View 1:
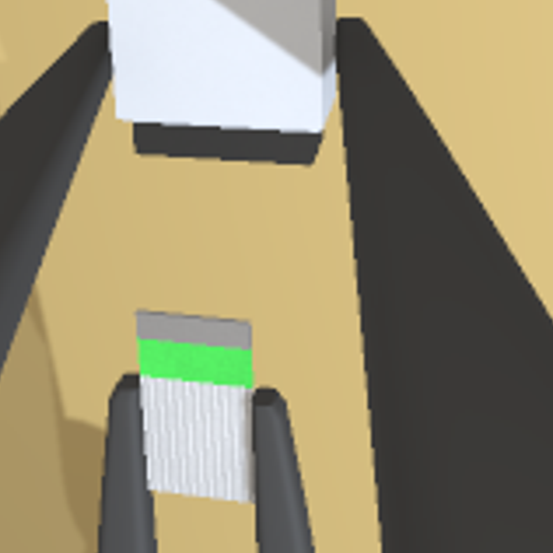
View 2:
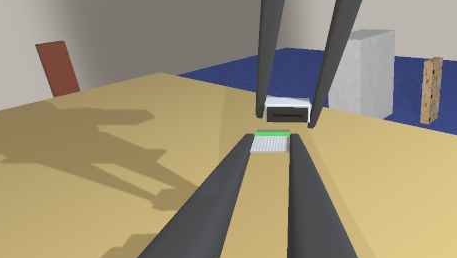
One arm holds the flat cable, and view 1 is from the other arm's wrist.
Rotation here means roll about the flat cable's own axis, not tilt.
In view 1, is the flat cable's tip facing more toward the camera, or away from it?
Toward
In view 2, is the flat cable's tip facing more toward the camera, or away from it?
Away
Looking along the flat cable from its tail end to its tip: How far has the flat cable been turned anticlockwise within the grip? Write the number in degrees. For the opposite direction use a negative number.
0
